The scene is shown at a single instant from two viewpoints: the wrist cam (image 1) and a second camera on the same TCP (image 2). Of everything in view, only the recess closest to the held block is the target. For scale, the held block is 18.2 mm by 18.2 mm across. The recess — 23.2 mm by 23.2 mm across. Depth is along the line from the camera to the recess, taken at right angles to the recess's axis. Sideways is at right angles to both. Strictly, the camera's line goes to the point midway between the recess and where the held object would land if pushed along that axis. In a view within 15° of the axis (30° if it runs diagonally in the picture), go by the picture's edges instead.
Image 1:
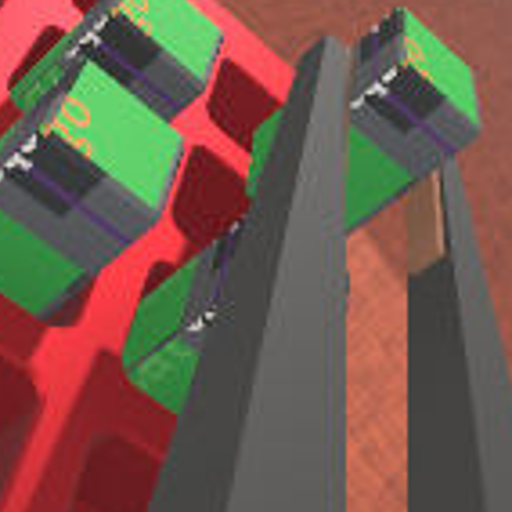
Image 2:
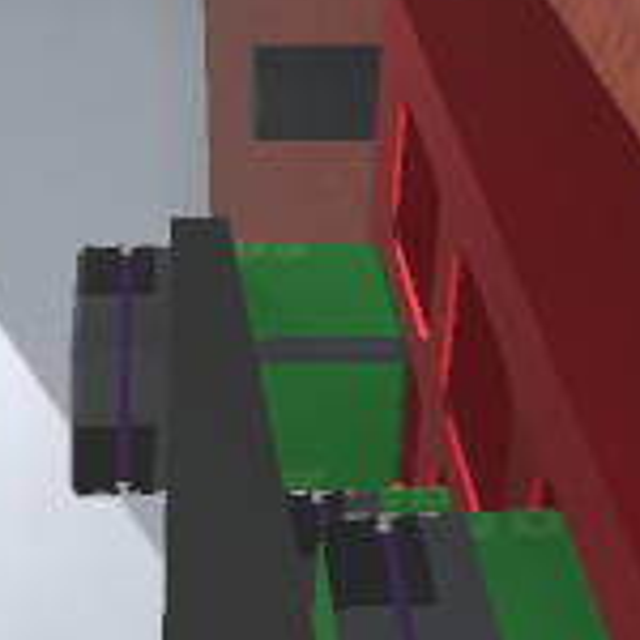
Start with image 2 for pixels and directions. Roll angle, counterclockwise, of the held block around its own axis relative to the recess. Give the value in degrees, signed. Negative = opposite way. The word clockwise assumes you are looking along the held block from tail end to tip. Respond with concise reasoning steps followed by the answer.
Across its tip, its midline runs from [384, 422] to [393, 295]
Matched to the recess, that would run from [384, 419] to [394, 298]
So it's rolled about 3° counterclockwise
Answer: 3

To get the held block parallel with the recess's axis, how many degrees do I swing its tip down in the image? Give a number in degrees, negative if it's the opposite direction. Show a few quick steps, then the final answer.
Tip at [389, 360]
30 mm back along its center line: [120, 364]
If it were straight, that would be at [120, 364]
The difference has a component of 0.0 px up in the image
At about 10.15 px/mm, that's 0.0 / 10.15 = 0.0 mm
Its tail end leans asin(0.0 / 30) = 0° that way
Answer: 0

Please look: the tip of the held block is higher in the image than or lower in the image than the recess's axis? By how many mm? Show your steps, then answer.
Tip at [389, 360], recess at [473, 394]
Gap along the axis ≈ 9.2 mm
Pushed straight in, it lands at [470, 358]
Its miss has a component of 35.8 px up in the image
Scale that way ≈ 10.11 px/mm
Offset = 35.8 / 10.11 = 3.5 mm
Answer: Higher, 3.5 mm

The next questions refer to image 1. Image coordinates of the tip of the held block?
[287, 192]

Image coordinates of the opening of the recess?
[236, 220]

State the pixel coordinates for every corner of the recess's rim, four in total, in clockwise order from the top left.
[197, 140], [293, 219], [278, 306], [169, 221]

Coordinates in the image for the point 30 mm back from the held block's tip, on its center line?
[418, 86]

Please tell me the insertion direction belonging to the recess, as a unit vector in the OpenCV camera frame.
[-0.72, 0.58, 0.38]

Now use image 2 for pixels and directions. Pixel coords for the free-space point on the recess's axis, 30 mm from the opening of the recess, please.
[203, 399]

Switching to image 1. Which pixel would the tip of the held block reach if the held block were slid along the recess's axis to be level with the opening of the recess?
[250, 222]

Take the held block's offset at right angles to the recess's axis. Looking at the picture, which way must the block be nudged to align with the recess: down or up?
Up

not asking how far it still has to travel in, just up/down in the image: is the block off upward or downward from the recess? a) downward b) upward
a
